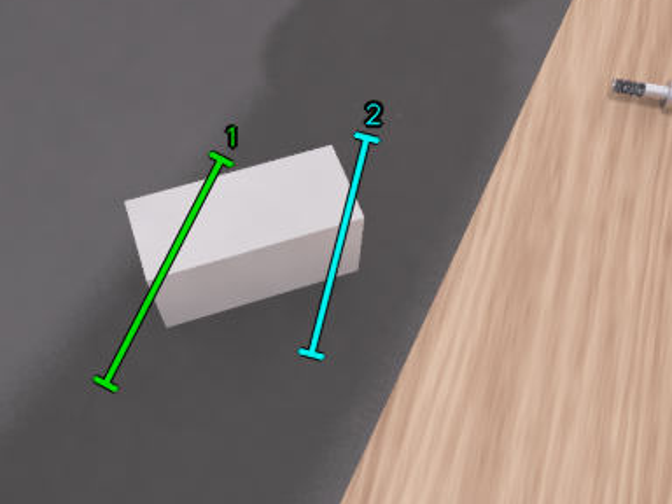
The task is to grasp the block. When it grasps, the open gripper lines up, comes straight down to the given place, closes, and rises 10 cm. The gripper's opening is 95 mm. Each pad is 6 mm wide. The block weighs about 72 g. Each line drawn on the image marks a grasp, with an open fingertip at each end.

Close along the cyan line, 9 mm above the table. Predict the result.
It slips out as the fingers close.
